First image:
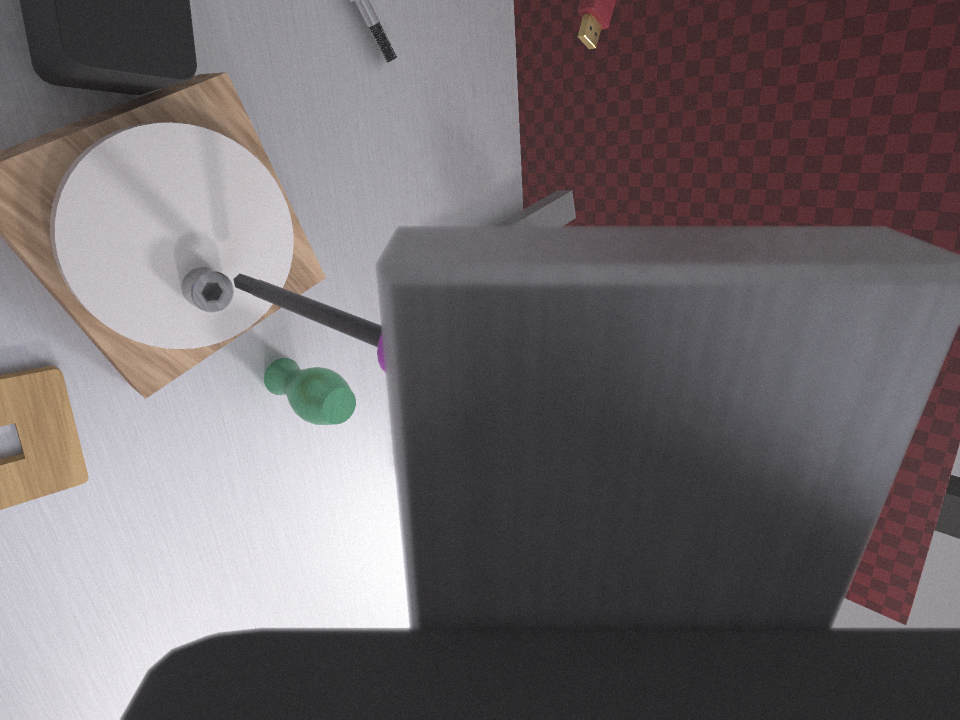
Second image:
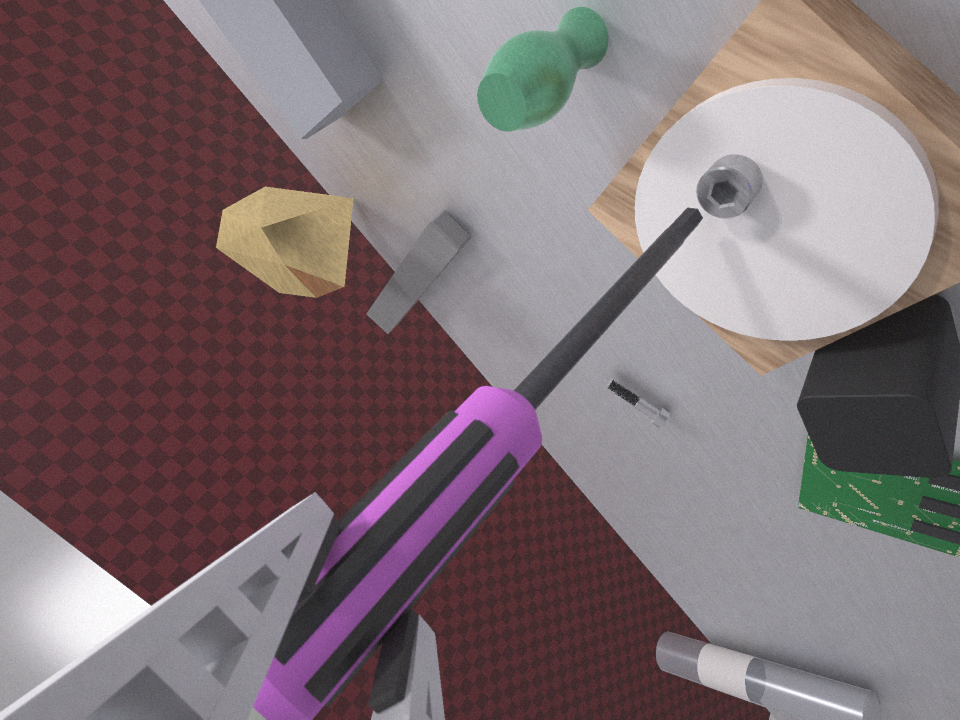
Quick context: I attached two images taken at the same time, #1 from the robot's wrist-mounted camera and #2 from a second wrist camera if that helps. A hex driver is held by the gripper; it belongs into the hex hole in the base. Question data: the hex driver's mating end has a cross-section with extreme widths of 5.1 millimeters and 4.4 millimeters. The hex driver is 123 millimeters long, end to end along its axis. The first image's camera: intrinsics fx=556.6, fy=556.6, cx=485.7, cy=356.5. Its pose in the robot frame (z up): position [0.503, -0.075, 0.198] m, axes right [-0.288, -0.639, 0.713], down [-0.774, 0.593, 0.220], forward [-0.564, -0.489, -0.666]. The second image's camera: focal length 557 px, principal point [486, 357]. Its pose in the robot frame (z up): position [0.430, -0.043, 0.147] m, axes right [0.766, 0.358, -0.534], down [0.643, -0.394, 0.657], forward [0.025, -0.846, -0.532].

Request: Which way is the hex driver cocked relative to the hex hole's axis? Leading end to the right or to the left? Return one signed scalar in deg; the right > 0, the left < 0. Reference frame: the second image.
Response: 1

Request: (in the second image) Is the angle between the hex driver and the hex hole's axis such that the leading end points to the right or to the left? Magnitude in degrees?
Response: Right, 1°
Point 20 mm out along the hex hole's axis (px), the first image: [245, 308]

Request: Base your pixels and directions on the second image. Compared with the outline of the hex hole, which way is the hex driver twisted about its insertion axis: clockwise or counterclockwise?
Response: It's twisted clockwise.
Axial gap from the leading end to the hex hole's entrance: 1.2 mm
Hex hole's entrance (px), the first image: [213, 292]
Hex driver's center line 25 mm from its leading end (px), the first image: [286, 299]

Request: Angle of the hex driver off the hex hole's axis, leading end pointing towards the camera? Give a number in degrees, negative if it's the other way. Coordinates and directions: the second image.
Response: 2
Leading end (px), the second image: [693, 216]
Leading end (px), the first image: [240, 281]

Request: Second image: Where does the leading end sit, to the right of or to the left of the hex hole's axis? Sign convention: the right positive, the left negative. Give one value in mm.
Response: -1.9

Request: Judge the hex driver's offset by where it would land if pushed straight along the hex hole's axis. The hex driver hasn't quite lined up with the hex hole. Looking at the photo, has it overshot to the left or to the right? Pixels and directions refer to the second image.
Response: It has overshot to the left.
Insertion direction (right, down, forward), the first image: [-0.73, -0.28, 0.62]
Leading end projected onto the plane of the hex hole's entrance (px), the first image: [238, 280]
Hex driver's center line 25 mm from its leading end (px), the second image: [641, 272]

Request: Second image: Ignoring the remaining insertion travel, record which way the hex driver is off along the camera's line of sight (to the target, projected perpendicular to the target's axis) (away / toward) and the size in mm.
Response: Away, 7.9 mm
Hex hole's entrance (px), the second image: [722, 194]
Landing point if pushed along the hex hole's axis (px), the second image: [695, 213]
